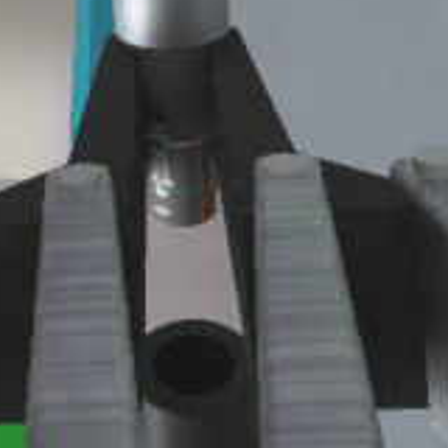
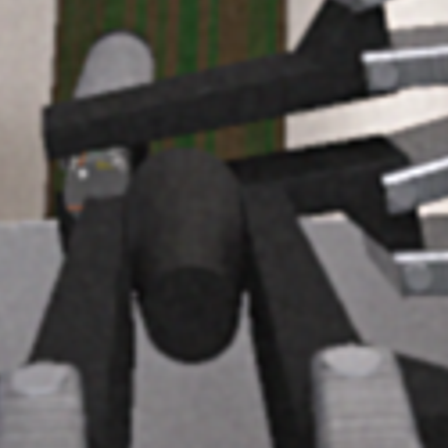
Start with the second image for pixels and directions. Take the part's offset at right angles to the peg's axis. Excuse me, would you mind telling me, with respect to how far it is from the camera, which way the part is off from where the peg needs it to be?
Too near the camera
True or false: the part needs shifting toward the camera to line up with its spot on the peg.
False
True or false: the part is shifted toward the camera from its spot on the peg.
True
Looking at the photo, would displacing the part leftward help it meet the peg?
Yes
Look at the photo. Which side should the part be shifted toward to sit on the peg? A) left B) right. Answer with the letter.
A
